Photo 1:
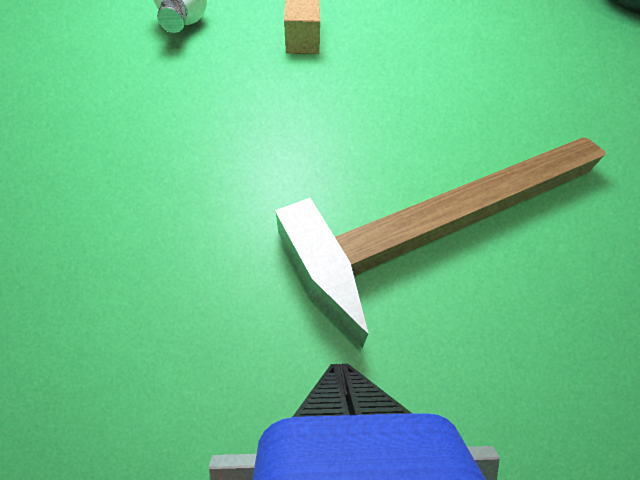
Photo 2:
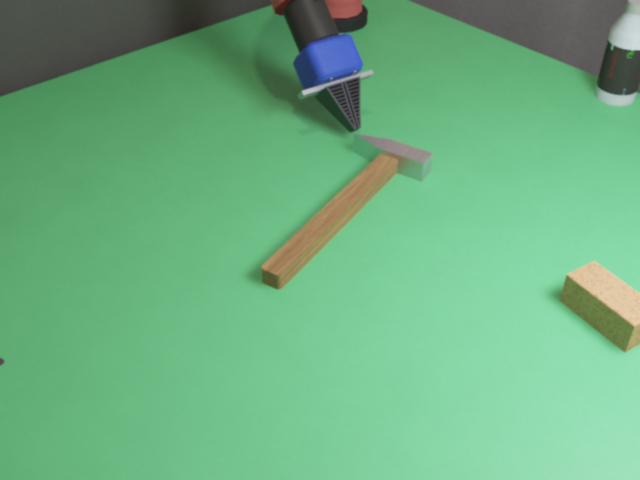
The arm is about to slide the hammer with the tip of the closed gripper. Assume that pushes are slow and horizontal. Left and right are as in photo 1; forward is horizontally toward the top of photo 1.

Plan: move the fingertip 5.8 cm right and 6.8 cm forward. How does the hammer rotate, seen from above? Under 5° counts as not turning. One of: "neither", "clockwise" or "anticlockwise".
anticlockwise
